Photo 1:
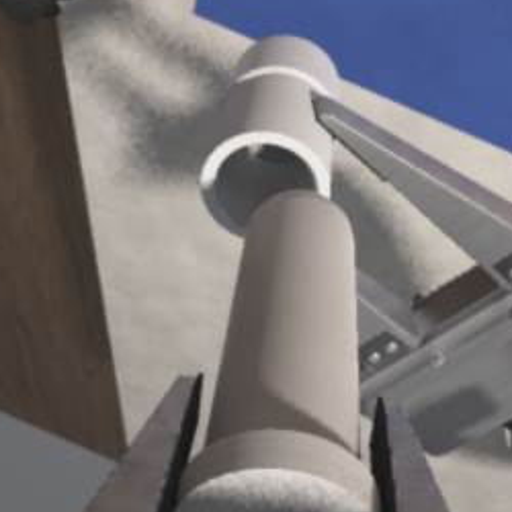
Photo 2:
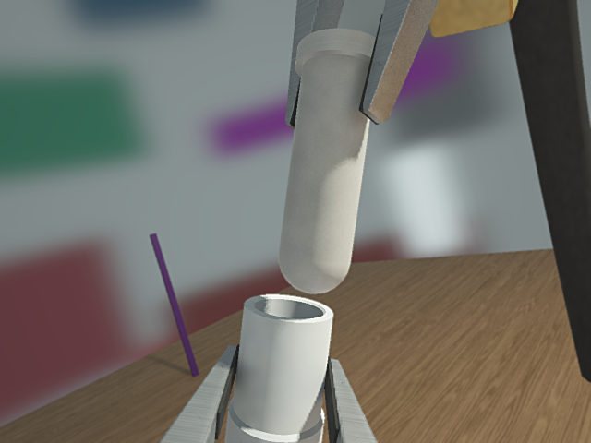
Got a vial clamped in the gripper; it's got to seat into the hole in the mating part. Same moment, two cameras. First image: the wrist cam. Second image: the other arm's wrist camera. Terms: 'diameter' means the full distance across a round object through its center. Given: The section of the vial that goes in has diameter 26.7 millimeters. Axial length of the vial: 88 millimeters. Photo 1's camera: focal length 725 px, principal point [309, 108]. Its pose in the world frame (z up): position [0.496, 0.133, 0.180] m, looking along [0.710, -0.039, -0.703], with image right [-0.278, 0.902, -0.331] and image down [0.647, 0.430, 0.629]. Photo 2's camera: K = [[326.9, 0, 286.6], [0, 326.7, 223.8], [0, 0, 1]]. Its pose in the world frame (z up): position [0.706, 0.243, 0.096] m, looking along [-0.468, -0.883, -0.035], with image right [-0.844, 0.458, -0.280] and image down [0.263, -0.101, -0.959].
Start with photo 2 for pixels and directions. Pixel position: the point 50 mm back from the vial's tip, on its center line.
[327, 158]

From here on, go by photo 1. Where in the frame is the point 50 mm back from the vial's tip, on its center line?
[290, 355]

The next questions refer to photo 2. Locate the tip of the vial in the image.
[309, 292]

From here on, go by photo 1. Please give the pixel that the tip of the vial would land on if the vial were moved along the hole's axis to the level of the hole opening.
[303, 196]

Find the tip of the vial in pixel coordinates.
[301, 214]

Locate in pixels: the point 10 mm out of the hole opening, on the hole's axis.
[260, 210]

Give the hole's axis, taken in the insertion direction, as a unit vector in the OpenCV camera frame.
[0.05, -0.43, 0.90]

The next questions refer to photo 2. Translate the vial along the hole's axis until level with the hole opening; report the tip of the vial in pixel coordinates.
[306, 314]

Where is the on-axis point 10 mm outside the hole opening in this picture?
[291, 281]

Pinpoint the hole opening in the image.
[288, 306]

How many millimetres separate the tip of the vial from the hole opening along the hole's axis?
8.6 mm

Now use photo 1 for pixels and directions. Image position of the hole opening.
[264, 190]

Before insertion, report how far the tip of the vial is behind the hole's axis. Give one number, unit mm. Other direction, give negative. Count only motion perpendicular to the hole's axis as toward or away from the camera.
+0.2
